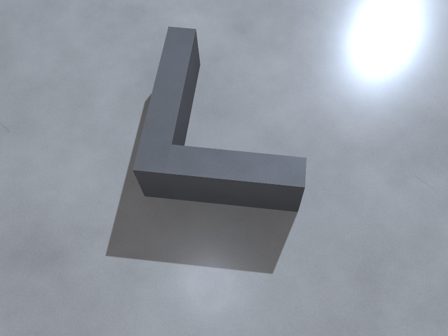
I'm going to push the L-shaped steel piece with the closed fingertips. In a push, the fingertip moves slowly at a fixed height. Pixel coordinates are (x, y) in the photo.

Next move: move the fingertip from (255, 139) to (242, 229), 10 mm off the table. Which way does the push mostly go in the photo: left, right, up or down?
down

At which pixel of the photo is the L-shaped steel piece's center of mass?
(197, 137)

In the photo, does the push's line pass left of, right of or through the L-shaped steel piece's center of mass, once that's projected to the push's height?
Right of it

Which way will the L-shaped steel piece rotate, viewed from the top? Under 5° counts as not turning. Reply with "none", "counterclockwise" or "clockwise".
clockwise
